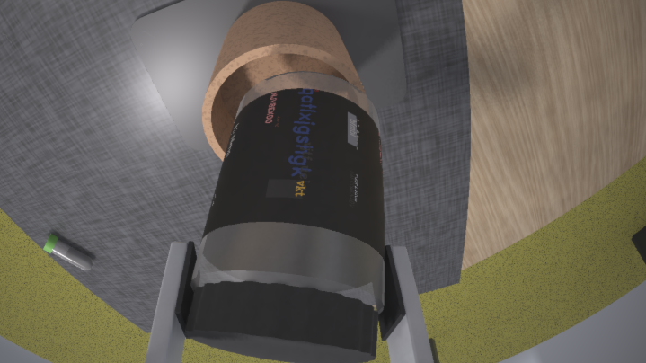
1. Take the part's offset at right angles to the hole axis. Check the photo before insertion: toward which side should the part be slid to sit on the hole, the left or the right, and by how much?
The left, 8.7 mm

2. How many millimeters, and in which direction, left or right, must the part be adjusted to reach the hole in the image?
8.7 mm, left

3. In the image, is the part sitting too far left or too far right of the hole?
Right

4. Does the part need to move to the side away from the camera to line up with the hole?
Yes

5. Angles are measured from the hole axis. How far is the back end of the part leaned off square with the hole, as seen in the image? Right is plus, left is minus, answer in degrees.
-9°

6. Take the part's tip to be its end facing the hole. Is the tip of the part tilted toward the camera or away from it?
toward

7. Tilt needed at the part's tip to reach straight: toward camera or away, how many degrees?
Away, 12°

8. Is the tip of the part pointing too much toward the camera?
Yes
